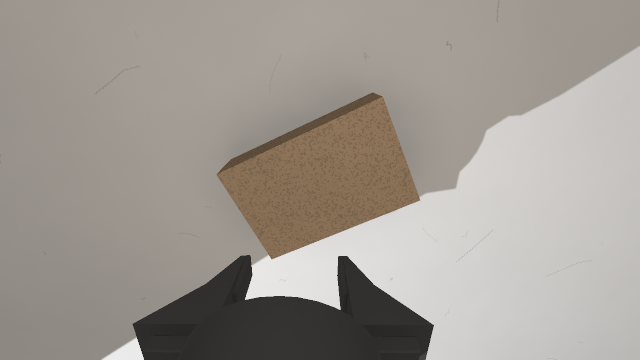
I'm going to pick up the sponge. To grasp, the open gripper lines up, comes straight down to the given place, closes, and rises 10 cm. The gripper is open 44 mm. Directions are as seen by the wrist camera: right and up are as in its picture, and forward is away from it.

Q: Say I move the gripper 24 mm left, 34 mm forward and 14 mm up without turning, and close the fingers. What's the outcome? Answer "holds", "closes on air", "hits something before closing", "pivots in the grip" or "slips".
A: hits something before closing
